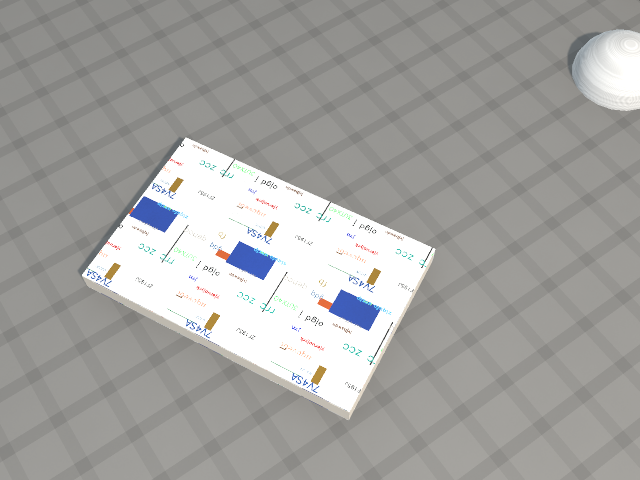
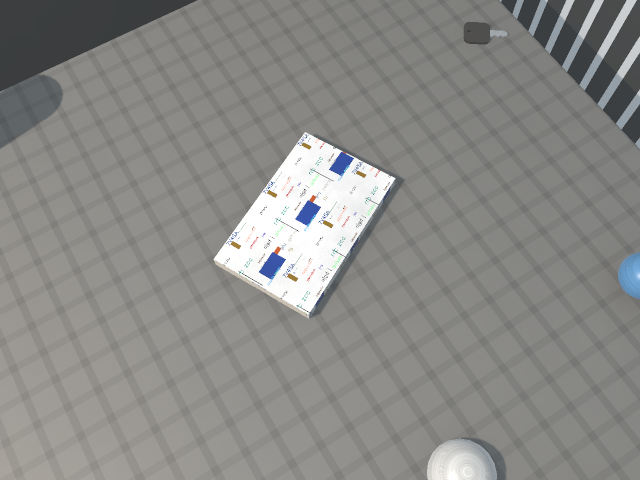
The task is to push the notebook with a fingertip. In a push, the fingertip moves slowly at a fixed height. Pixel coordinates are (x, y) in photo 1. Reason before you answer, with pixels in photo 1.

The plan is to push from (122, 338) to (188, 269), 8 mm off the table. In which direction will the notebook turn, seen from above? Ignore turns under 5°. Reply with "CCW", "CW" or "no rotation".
Center of mass: (260, 267)
Looking along the push, its line passes 28 mm left of the center of mass.
Pushing on the left turns it clockwise.
Answer: CW
